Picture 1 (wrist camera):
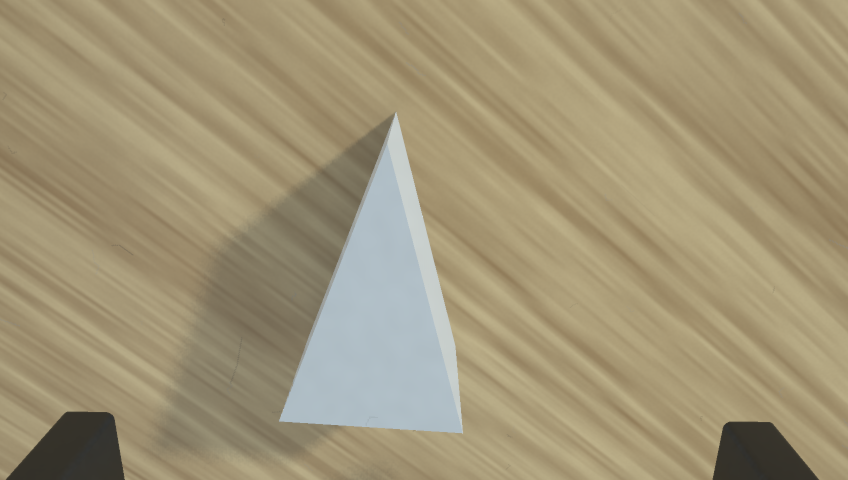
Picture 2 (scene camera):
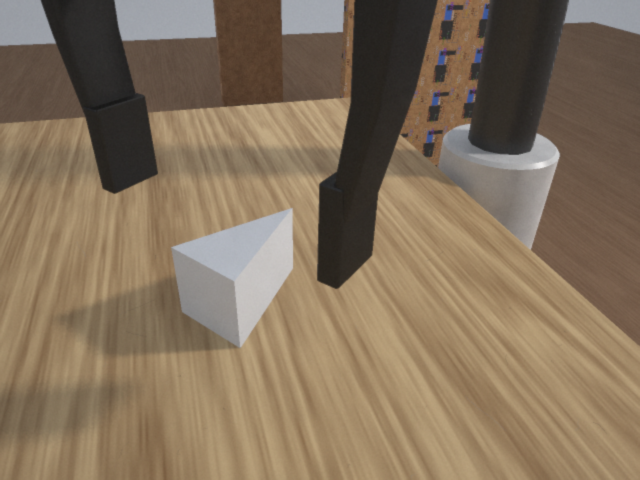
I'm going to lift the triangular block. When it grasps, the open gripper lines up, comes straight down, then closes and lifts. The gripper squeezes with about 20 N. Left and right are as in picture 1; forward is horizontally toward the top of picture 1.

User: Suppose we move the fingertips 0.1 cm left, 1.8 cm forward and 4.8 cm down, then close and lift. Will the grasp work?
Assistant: Yes.

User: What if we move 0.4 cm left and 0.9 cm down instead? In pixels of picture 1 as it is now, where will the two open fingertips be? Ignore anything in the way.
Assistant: (125, 440) and (673, 448)

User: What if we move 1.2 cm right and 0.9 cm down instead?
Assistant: (203, 440) and (751, 448)

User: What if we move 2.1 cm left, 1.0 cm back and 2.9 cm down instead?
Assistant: (93, 424) and (563, 431)

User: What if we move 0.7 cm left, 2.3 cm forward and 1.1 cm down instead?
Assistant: (96, 333) and (668, 341)
